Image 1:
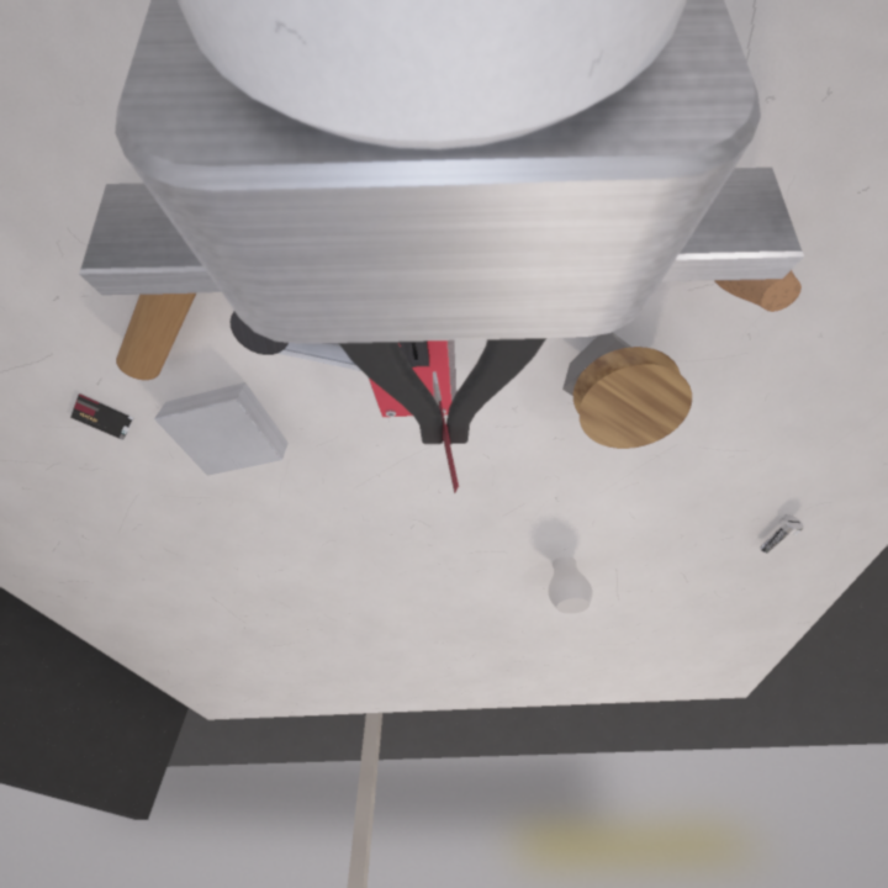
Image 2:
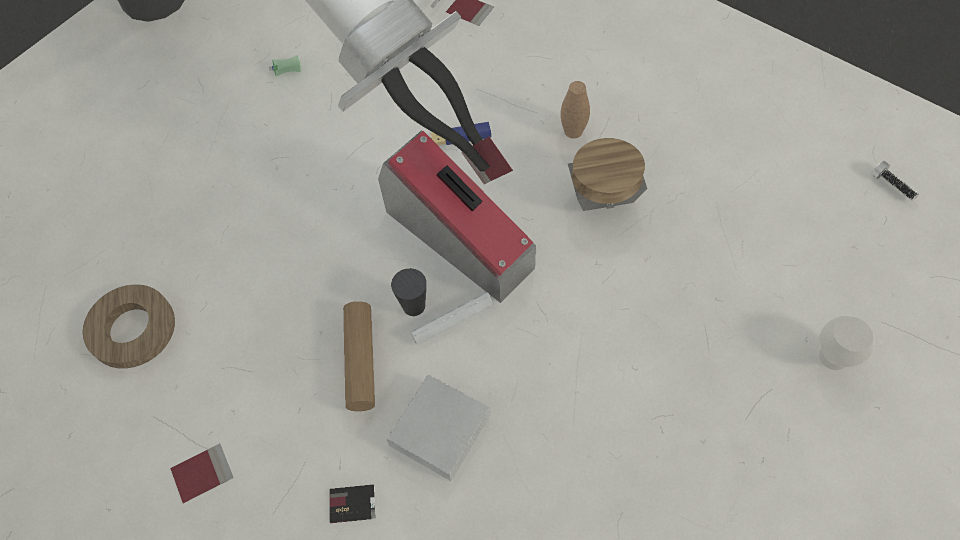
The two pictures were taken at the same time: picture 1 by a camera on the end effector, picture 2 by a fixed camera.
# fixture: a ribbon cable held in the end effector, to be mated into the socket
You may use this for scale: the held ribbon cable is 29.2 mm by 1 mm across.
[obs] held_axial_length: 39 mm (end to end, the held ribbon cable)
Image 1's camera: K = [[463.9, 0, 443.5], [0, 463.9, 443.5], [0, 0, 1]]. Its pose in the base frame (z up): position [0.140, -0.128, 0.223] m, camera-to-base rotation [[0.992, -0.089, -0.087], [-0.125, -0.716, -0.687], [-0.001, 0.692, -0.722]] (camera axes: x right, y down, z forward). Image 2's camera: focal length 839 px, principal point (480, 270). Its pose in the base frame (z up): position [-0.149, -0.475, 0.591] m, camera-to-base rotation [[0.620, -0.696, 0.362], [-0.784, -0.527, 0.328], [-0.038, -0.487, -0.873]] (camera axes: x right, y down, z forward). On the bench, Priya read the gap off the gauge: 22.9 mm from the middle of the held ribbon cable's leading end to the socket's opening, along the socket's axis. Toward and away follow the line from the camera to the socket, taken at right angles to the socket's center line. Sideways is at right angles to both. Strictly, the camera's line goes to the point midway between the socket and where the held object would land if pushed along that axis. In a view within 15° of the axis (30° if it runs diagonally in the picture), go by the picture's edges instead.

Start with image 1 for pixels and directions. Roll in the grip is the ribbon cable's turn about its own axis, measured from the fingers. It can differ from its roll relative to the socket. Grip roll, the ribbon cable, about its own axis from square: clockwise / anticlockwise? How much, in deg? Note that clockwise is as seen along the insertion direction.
1° clockwise

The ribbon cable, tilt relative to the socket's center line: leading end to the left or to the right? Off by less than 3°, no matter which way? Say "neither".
left

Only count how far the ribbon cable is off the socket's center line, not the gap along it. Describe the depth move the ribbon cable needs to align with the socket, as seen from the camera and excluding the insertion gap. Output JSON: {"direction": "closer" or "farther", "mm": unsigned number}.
{"direction": "farther", "mm": 2.1}

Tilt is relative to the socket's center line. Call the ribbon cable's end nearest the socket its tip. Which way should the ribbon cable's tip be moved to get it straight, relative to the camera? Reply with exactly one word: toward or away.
away

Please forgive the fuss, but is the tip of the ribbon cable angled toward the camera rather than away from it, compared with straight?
Yes
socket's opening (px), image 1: (412, 337)
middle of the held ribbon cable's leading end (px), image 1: (434, 385)
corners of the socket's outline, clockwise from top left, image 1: (405, 311), (409, 311), (418, 360), (414, 360)
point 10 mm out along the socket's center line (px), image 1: (411, 359)
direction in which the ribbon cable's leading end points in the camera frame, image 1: [-0.20, -0.96, 0.17]
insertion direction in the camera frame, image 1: [-0.02, -0.90, 0.43]
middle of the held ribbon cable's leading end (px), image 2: (472, 168)
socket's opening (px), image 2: (460, 187)
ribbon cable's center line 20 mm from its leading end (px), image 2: (487, 160)
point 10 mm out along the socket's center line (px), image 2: (462, 182)
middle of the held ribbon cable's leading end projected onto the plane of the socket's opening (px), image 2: (466, 179)
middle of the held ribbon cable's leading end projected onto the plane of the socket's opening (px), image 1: (433, 334)
